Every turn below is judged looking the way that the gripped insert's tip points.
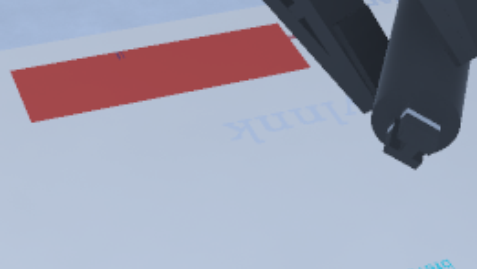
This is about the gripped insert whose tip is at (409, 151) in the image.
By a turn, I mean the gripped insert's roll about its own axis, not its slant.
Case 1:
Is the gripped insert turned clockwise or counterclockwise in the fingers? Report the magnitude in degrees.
clockwise, 18 deg
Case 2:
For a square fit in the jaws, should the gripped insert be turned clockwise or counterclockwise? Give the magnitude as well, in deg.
counterclockwise, 18 deg
